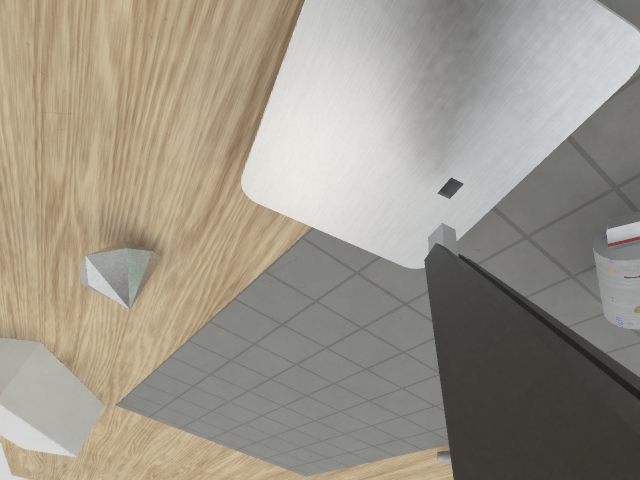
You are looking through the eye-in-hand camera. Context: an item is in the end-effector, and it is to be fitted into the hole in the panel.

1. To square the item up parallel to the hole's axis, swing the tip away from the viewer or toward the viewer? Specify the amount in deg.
1 degree toward
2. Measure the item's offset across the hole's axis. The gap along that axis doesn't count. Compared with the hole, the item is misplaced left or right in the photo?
Left
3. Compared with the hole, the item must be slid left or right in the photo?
Right
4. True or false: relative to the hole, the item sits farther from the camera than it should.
True
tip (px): (441, 233)
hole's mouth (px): (450, 188)
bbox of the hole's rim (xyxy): [437, 177, 464, 199]
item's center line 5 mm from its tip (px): (442, 244)
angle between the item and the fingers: 22 degrees
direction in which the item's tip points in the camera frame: [0.18, -0.68, 0.71]
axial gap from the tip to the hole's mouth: 19 mm
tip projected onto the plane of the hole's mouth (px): (436, 197)
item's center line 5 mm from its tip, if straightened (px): (443, 244)
